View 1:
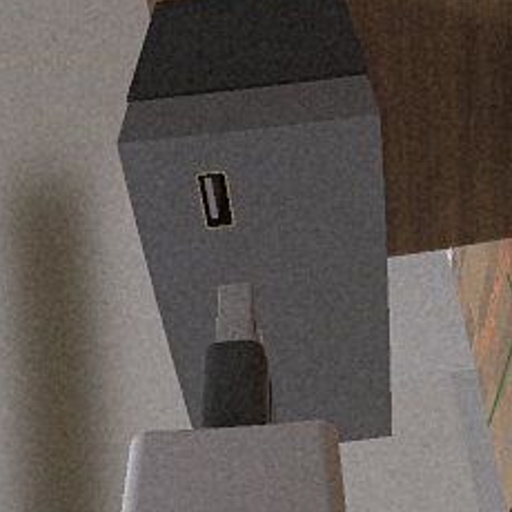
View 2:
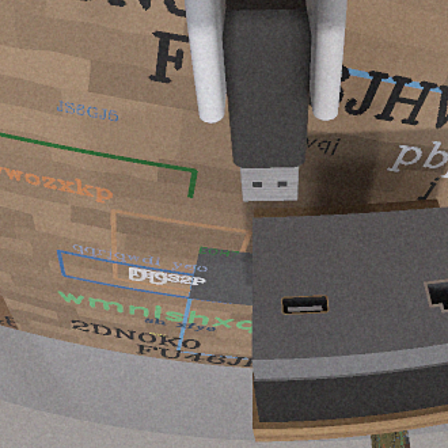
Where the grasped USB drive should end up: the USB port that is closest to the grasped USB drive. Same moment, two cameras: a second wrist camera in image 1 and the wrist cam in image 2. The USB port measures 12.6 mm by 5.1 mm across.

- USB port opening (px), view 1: (215, 200)
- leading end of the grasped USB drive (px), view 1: (240, 313)
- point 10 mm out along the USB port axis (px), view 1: (213, 231)
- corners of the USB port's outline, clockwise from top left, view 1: (197, 175), (224, 172), (233, 224), (207, 227)
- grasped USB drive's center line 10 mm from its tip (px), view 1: (240, 365)
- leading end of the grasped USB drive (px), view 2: (270, 193)
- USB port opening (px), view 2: (305, 304)
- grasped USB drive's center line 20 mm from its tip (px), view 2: (268, 125)
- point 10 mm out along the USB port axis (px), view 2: (306, 288)
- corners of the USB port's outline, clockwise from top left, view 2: (282, 298), (326, 296), (328, 311), (283, 313)
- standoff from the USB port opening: 42.2 mm
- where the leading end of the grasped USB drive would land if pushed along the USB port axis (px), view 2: (272, 287)
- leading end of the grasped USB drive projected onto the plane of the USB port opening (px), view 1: (241, 157)

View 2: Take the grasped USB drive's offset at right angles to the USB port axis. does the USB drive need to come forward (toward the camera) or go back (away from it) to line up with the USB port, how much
forward, 5.6 mm

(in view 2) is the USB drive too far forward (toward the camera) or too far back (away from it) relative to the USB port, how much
too far back, 5.6 mm

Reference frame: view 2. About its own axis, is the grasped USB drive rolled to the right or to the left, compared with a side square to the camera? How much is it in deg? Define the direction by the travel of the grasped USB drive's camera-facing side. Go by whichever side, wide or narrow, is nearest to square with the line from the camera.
0°

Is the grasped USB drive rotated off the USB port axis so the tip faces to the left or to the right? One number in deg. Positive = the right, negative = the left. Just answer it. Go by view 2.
0

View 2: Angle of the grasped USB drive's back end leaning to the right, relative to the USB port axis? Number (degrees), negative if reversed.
0
